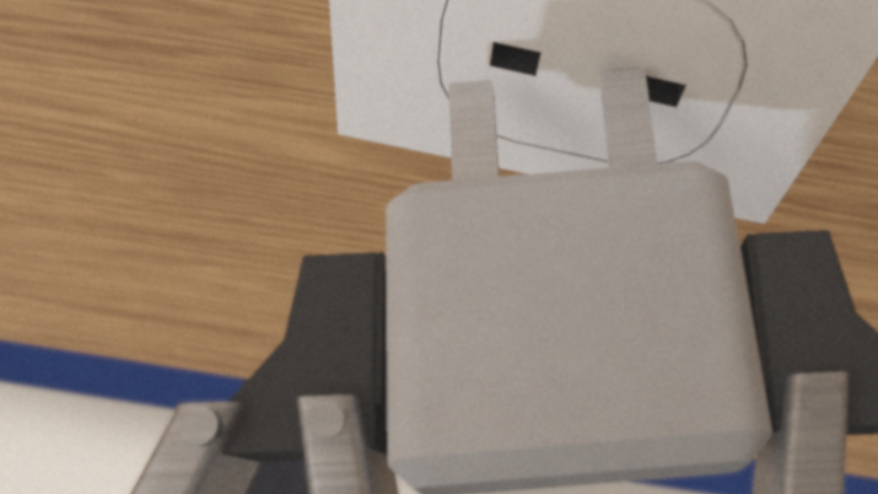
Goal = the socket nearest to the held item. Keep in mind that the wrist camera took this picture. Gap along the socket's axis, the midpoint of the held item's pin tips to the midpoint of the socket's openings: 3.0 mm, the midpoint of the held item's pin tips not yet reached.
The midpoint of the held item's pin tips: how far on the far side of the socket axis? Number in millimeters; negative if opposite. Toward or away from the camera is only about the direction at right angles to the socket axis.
-0.4
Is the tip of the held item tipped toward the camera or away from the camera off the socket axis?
toward
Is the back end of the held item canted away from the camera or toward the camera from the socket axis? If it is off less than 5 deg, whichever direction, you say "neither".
away
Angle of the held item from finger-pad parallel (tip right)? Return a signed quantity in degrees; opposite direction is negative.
-2
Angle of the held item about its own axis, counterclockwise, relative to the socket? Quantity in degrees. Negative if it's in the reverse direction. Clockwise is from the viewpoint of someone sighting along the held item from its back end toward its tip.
11
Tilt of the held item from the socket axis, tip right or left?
left
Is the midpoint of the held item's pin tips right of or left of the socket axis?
left
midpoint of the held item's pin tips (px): [546, 81]
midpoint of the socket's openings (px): [587, 75]
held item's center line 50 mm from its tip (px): [576, 417]
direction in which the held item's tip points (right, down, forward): [-0.08, -0.93, 0.35]
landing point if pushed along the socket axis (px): [549, 66]
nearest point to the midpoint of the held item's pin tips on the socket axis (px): [585, 89]
